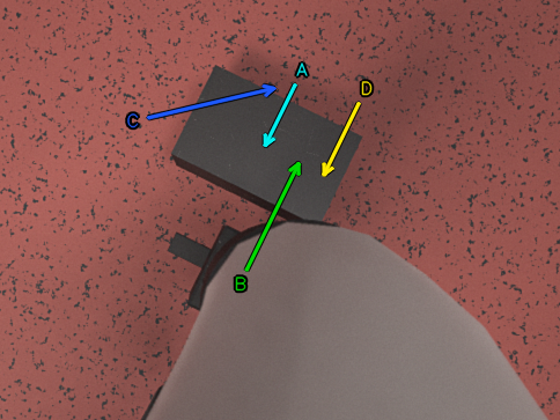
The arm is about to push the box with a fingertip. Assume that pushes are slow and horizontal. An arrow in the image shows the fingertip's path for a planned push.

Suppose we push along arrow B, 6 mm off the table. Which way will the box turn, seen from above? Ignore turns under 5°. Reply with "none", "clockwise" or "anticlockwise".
anticlockwise
